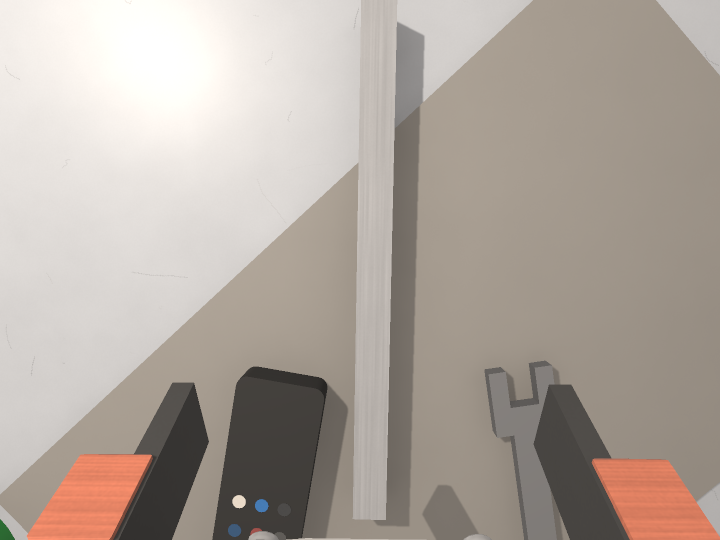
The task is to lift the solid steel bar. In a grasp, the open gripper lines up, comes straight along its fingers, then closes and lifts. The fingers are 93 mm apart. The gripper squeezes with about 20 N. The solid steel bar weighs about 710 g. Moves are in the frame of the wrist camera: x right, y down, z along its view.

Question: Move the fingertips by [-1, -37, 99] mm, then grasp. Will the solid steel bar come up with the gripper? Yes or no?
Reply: Yes

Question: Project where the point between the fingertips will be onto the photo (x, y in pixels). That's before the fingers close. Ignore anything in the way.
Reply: [364, 274]
